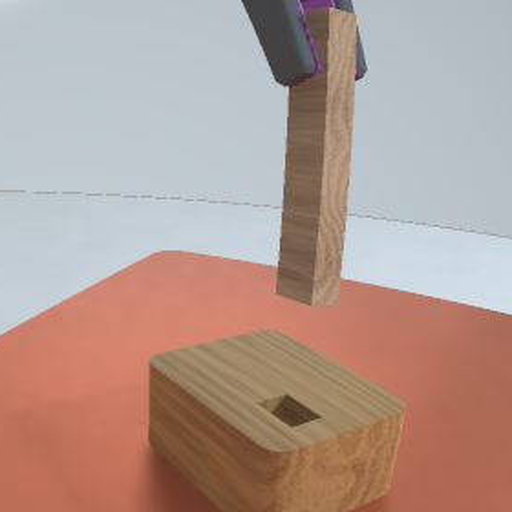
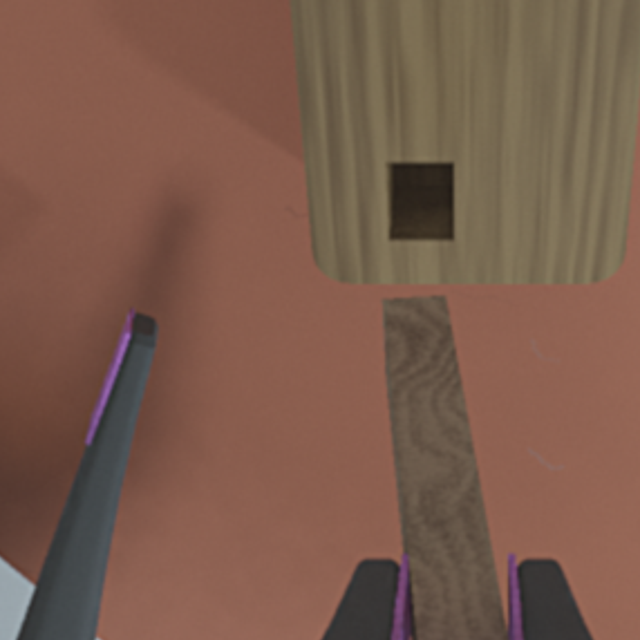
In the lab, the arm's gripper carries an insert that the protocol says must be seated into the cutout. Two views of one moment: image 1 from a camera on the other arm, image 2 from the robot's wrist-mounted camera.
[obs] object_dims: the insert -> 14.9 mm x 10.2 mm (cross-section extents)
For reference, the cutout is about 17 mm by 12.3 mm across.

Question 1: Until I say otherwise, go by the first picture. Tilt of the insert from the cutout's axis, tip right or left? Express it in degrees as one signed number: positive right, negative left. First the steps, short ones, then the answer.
Tip at (306, 299)
50 mm back along its center line: (320, 118)
If it were straight, that would be at (317, 118)
The difference has a component of 2.5 px right
At about 3.78 px/mm, that's 2.5 / 3.78 = 0.7 mm
Its tail end leans asin(0.7 / 50) = 1° that way, so its tip points left
So: -1
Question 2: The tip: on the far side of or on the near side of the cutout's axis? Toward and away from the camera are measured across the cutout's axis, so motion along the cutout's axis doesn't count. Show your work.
The first picture: tip at (306, 299), cutout at (288, 410)
The second picture: tip at (415, 336), cutout at (420, 202)
Let g be the gap along the axis, d the offset away from the first picture's camera, and s the offset to the right in the first picture
s ≈ 1.8 mm
In the first picture it looks 31.1 mm out along the axis: 0.88 g + 0.47 d = 31.1
In the second picture it looks 21.7 mm out along the axis: 0.54 g - 0.65 d + 0.53 s = 21.7
Solving: g = 36.3 mm, d = -1.8 mm
So: near side
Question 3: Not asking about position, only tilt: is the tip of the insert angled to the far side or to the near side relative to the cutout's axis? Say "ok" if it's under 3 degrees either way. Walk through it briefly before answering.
If it were straight, the insert would be seen about 71° from end-on
It's seen about 79° from end-on
Its tail end leans 79 - 71 = 8° to the far side, so its tip points to the near side
So: near side
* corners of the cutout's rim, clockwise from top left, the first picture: (256, 403), (286, 394), (322, 417), (291, 427)
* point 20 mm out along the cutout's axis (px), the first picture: (295, 349)
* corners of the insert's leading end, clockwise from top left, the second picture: (381, 298), (446, 294), (447, 372), (385, 376)
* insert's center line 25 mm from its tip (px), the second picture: (428, 429)
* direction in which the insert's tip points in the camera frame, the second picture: [-0.11, -0.53, 0.84]
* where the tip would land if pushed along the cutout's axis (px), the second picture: (421, 213)
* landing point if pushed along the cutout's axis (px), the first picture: (294, 413)
